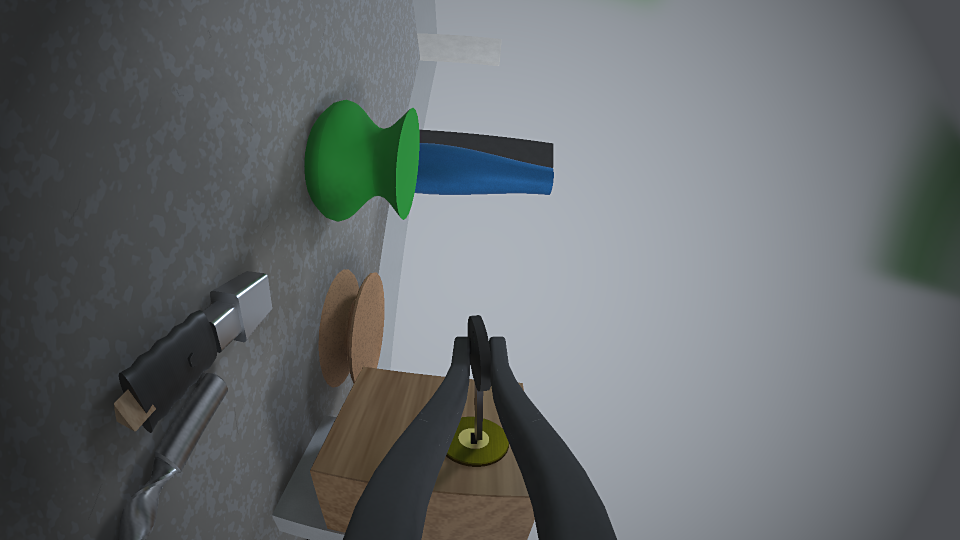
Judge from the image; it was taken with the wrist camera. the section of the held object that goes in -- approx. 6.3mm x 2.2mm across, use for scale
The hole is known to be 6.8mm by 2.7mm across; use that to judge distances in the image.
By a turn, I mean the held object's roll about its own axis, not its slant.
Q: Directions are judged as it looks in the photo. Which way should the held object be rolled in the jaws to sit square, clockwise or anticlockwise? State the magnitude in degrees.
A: 11° clockwise
